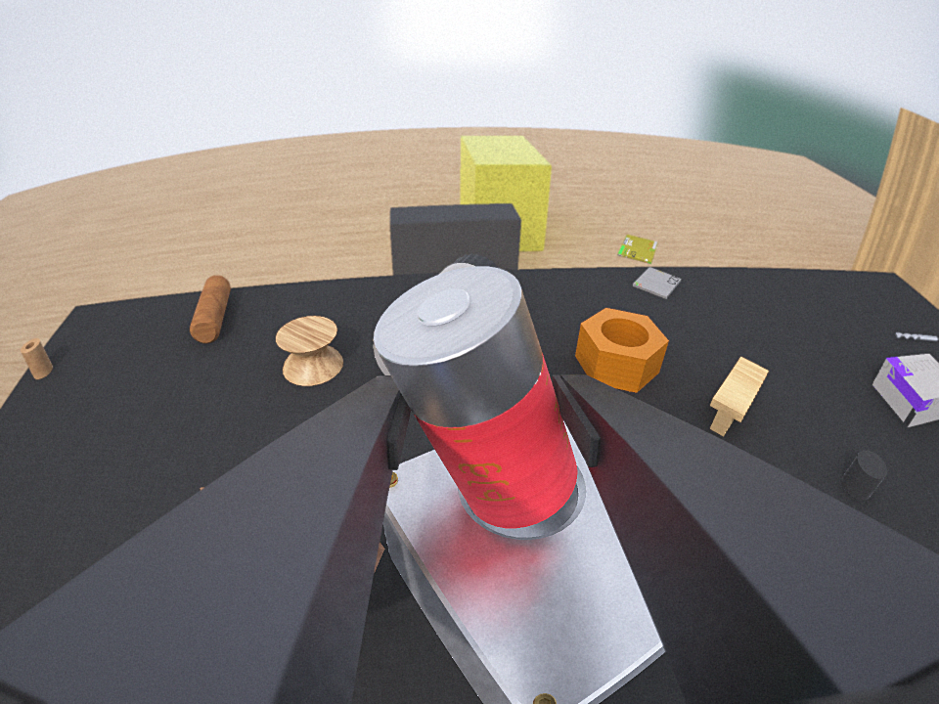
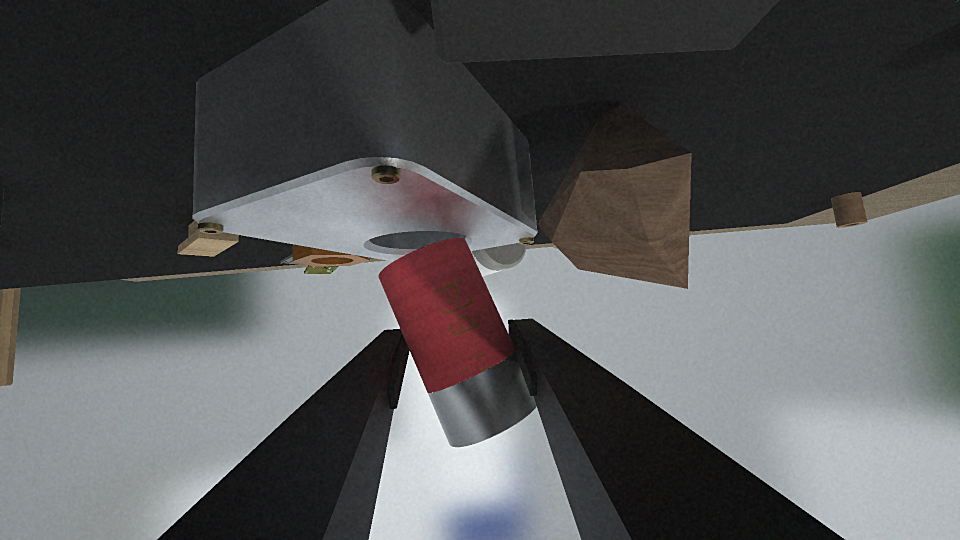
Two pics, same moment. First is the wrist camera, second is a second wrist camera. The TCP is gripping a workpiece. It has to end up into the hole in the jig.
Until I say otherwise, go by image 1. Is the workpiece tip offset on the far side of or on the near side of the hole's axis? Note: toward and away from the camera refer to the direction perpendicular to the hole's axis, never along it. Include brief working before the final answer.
Image 1: tip at [520, 479], hole at [522, 485]
Image 2: tip at [422, 258], hole at [419, 244]
Let g be the gap along the axis, d the offset away from image 1's camera, and s the offset to the right in image 1
s ≈ -0.7 mm
In image 1 it looks 1.6 mm out along the axis: 0.62 g + 0.79 d = 1.6
In image 2 it looks 4.9 mm out along the axis: 0.98 g + 0.22 d - 0.03 s = 4.9
Solving: g = 5.5 mm, d = -2.3 mm
So: Near side
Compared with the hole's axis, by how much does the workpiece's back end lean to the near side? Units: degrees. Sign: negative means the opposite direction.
5
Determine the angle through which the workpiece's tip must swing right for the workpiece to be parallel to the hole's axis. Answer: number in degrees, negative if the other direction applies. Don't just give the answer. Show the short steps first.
Tip at [520, 479]
50 mm back along its center line: [462, 348]
If it were straight, that would be at [540, 336]
The difference has a component of 75.5 px left
At about 4.54 px/mm, that's 75.5 / 4.54 = 16.6 mm
Its back end leans asin(16.6 / 50) = 19° that way, so its tip points right
So: -19
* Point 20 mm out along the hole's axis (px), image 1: [529, 439]
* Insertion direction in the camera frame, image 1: [-0.02, 0.79, 0.61]
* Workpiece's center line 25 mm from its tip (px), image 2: [451, 323]
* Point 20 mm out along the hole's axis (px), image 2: [422, 299]
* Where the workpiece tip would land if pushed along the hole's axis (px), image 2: [421, 243]
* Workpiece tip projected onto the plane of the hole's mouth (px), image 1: [519, 490]
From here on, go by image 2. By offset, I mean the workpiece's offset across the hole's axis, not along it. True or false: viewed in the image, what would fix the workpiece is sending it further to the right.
False
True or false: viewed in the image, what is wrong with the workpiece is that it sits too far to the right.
True
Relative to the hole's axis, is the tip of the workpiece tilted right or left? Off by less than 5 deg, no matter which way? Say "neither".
Left
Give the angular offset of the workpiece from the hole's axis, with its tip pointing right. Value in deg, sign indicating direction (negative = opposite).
-20
